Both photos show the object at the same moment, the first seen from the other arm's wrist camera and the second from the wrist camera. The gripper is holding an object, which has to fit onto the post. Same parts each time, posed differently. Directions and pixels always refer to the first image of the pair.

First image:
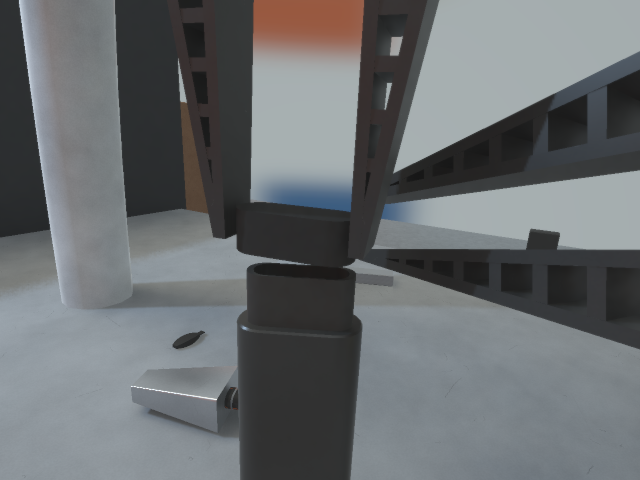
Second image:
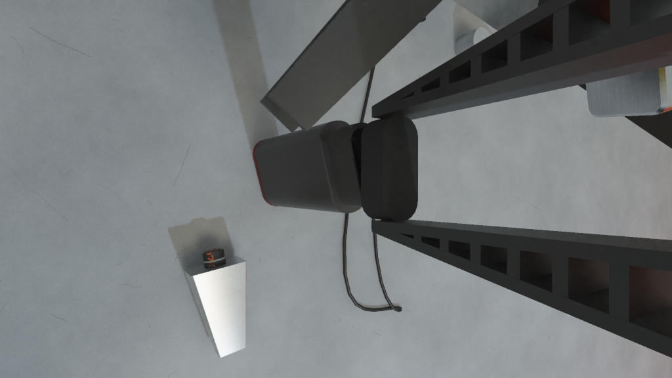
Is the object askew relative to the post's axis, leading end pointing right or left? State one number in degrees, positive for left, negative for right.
0

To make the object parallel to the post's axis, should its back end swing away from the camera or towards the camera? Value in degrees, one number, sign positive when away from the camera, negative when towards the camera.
+1

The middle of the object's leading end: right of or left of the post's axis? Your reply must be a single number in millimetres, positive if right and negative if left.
-2.2

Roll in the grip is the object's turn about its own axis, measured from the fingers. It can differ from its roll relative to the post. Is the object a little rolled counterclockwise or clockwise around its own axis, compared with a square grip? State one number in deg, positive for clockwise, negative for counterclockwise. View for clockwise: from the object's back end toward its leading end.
0

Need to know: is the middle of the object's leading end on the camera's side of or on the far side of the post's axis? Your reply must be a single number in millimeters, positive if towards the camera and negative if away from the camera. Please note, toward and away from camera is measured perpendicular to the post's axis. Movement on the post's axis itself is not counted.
-0.2

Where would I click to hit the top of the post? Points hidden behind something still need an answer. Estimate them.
(301,271)

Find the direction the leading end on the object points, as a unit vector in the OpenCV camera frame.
[-0.05, 0.96, 0.29]

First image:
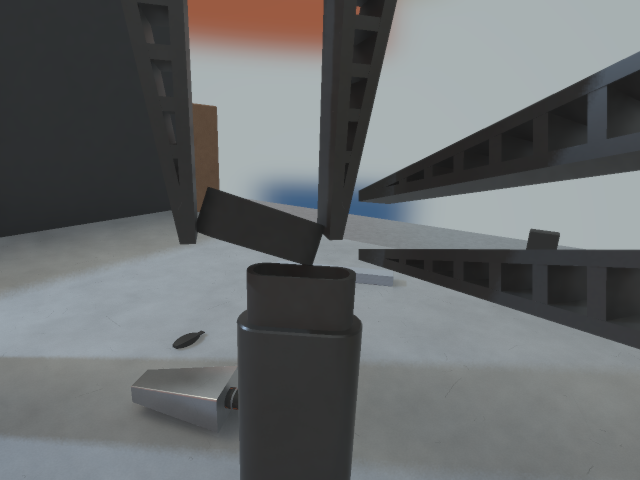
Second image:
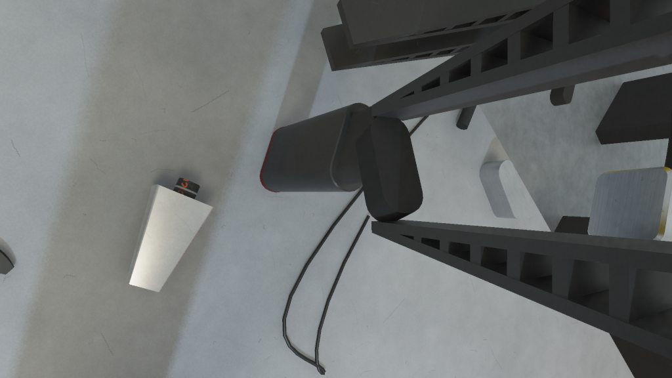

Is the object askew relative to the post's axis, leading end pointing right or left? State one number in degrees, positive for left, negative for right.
+17

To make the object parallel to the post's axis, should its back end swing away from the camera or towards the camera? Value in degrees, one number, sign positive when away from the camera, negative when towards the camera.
-12

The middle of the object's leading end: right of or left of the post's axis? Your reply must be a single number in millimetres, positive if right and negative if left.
-14.6

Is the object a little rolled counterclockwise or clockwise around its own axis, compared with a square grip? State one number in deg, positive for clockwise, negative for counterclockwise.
-1

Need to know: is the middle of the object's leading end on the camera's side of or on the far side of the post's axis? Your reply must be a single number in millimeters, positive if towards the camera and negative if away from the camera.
-3.0

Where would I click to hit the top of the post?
(301,271)

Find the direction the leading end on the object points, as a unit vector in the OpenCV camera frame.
[-0.31, 0.95, 0.04]

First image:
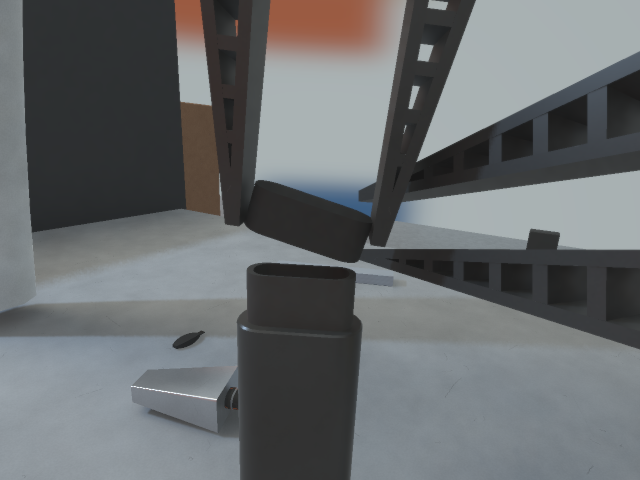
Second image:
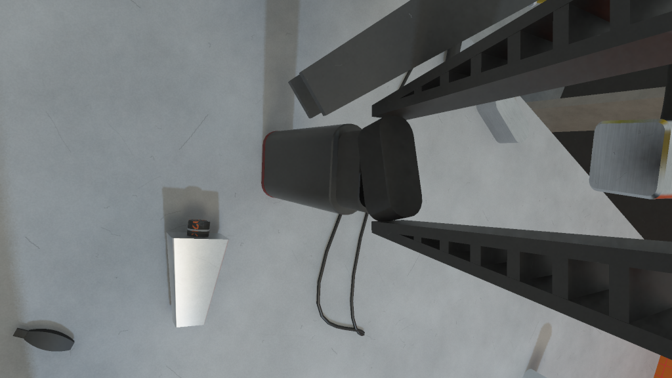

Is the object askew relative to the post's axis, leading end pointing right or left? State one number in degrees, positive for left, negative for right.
+16

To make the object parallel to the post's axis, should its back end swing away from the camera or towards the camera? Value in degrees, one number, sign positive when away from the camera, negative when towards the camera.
+3

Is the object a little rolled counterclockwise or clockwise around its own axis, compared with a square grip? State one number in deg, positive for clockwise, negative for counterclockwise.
0

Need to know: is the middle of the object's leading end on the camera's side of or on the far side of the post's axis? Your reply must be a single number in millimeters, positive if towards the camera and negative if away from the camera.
-3.8

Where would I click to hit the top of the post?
(301,271)

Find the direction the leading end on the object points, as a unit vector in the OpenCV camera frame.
[-0.31, 0.90, 0.30]

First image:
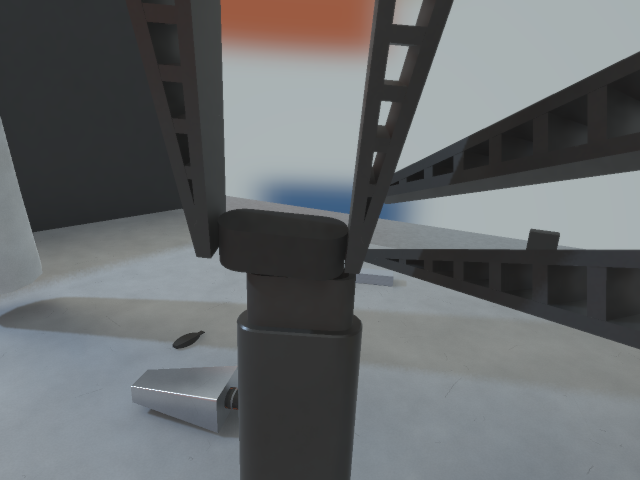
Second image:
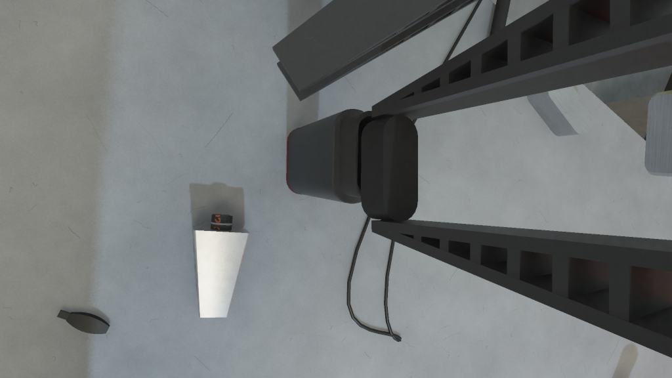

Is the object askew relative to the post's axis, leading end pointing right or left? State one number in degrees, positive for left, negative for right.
+1

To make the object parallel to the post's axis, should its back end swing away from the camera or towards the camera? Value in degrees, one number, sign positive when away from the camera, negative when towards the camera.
+12

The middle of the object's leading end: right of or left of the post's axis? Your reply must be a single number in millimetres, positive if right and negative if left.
-6.1

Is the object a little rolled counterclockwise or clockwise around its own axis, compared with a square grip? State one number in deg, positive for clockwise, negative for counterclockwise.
0

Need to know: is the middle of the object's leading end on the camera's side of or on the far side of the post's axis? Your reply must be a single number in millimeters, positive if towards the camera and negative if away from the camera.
+1.0

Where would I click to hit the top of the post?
(301,271)

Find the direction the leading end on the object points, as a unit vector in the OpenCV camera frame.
[-0.08, 0.88, 0.46]
